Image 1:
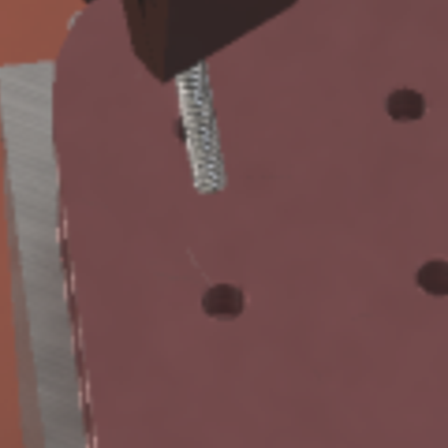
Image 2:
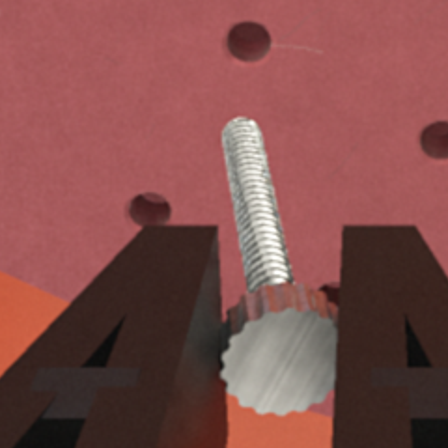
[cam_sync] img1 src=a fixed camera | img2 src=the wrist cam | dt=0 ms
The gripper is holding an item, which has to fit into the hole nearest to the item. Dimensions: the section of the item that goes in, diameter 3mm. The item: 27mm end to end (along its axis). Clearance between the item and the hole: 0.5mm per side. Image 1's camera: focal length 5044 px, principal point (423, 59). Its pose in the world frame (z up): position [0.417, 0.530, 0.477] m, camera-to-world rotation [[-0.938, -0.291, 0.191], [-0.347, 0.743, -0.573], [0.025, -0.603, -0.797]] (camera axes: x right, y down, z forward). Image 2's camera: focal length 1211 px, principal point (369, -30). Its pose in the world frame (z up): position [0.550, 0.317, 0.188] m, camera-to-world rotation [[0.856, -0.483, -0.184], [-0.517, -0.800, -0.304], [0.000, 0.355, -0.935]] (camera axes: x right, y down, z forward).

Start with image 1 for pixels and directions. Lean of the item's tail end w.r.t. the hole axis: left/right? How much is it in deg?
left, 6°
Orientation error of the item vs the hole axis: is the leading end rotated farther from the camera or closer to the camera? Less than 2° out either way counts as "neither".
closer
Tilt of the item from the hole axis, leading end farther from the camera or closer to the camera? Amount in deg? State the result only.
closer, 9°
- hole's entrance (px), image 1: (223, 299)
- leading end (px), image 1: (210, 183)
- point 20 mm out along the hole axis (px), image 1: (222, 173)
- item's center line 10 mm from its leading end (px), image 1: (196, 105)
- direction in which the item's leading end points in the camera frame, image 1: [0.09, 0.71, 0.70]
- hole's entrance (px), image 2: (248, 43)
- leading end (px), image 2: (241, 133)
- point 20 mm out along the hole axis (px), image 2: (223, 154)
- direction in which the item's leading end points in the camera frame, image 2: [-0.19, -0.35, 0.92]
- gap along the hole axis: 17.7 mm
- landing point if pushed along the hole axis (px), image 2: (260, 38)
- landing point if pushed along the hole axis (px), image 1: (212, 294)
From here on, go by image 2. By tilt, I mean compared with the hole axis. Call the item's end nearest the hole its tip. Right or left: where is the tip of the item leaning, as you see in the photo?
left
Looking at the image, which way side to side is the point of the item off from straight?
Left
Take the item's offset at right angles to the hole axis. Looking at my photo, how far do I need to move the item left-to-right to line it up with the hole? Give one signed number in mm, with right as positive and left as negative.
-1.0 mm
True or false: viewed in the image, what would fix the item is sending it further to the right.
False
